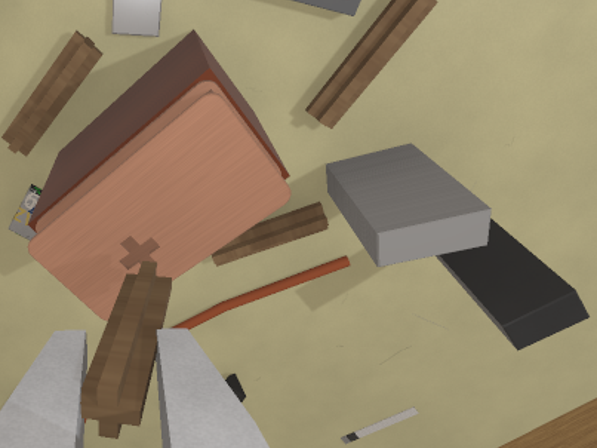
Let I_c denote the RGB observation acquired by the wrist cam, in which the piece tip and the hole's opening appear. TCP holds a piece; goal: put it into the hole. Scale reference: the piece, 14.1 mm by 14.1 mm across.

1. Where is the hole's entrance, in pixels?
(139, 254)

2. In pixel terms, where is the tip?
(149, 281)

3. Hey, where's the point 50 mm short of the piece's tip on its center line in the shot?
(115, 390)

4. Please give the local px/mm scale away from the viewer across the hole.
2.6

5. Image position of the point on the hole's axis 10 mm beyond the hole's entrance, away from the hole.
(138, 270)

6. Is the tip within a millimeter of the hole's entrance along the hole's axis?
no

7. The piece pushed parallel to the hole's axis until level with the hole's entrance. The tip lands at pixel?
(149, 254)

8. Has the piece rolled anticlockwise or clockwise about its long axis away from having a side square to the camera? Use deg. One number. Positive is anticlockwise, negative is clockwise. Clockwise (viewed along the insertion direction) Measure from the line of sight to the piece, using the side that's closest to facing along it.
+13

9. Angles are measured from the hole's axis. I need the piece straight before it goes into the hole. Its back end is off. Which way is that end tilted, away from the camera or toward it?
Toward the camera.

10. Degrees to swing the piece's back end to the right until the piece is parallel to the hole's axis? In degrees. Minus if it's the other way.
+8

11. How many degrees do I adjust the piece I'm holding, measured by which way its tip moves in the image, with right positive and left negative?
-8°
